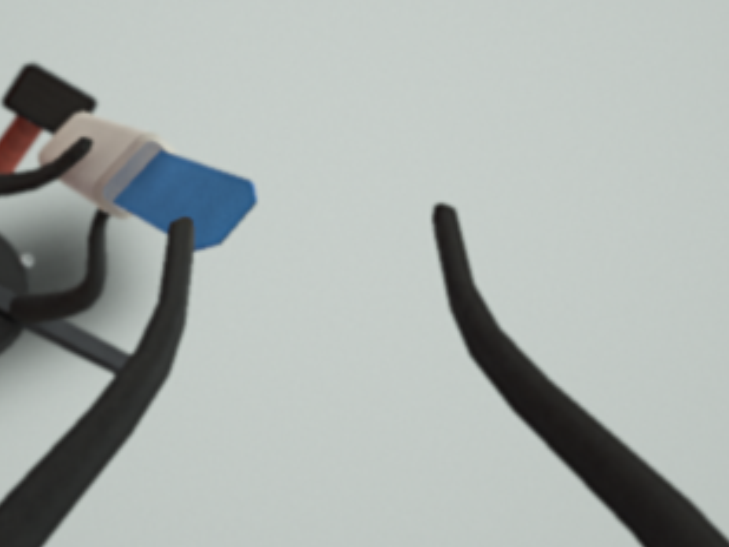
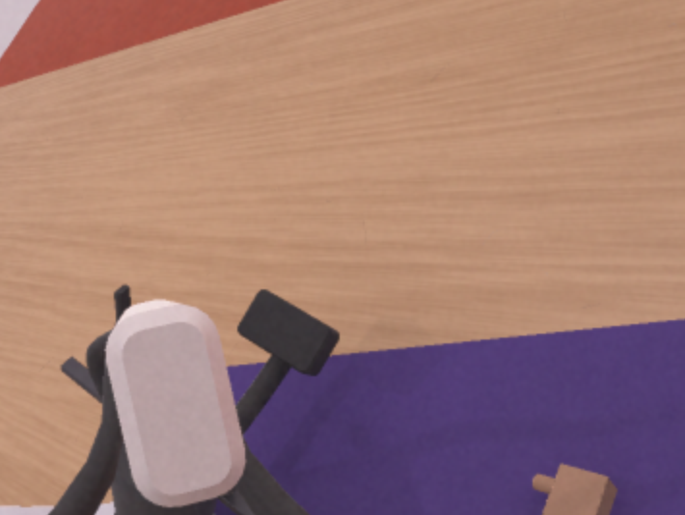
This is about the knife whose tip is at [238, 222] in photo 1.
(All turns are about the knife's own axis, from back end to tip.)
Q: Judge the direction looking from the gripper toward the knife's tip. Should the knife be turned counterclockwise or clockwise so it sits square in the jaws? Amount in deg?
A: Clockwise, 10 deg

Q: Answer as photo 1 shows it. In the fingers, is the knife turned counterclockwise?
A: No

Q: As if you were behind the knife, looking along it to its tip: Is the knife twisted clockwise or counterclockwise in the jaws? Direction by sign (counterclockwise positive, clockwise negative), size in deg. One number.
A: 10

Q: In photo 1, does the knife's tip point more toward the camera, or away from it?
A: Toward
